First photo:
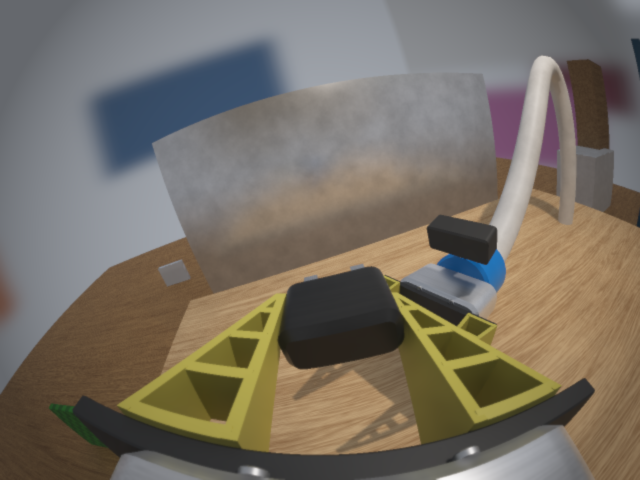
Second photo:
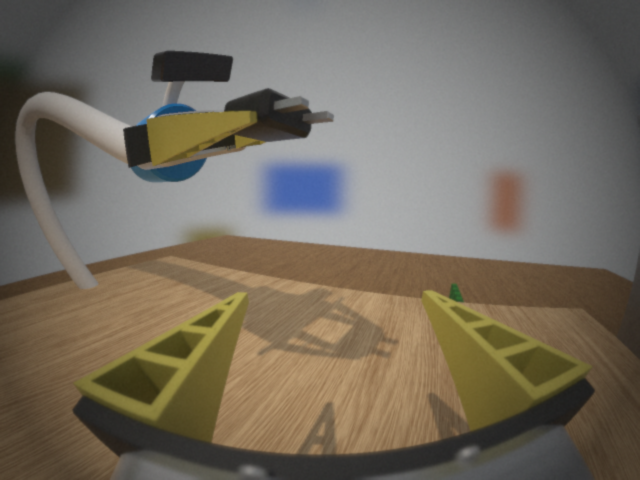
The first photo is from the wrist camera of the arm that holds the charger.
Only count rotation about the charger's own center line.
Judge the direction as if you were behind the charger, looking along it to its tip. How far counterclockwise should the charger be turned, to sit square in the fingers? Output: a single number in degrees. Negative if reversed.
-15
